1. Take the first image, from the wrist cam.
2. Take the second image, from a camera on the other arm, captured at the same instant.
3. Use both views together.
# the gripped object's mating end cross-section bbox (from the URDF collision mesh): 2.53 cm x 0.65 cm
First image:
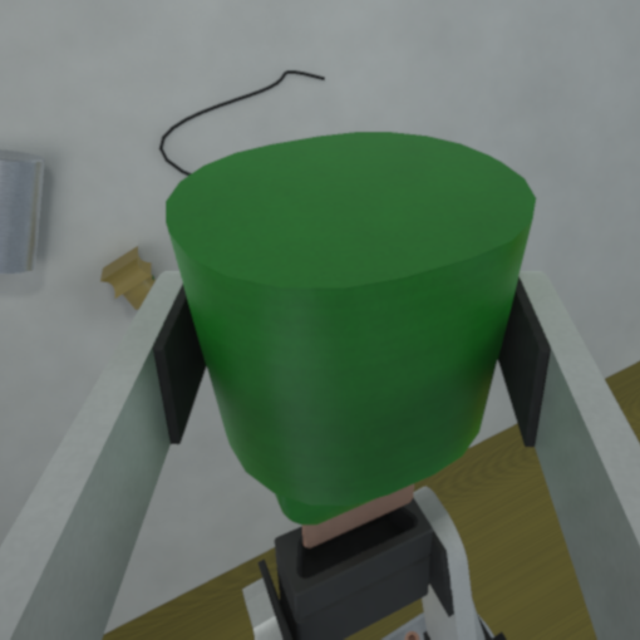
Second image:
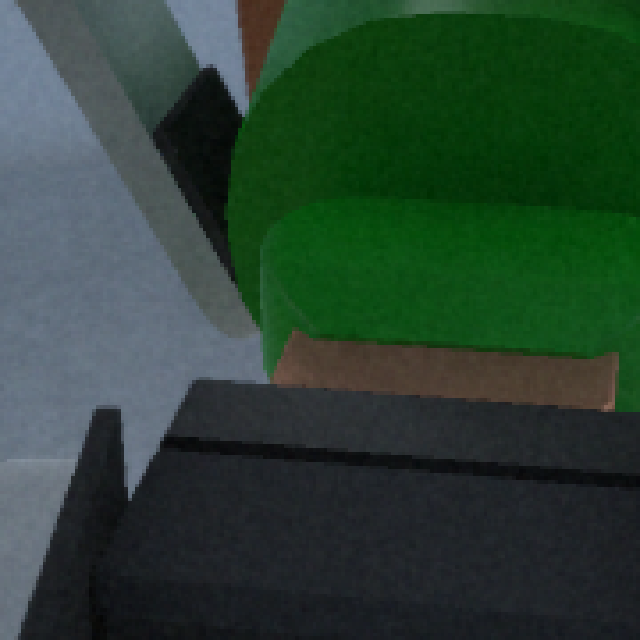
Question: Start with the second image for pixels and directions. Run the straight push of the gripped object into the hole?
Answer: Yes. It's lined up and straight, so guide it straight in.
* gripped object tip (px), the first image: (355, 512)
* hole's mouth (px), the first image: (354, 533)
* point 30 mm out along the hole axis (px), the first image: (353, 430)
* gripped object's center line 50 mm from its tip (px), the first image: (352, 320)
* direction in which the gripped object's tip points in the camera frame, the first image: [0.01, 0.91, 0.41]
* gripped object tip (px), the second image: (438, 433)
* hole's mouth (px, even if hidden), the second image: (420, 476)
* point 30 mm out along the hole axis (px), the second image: (471, 281)
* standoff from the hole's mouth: 6.1 mm
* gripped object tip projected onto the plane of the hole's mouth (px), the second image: (426, 480)
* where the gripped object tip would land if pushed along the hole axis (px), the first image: (355, 531)
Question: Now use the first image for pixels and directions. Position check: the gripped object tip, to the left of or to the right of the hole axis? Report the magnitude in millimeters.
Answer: right, 0.2 mm
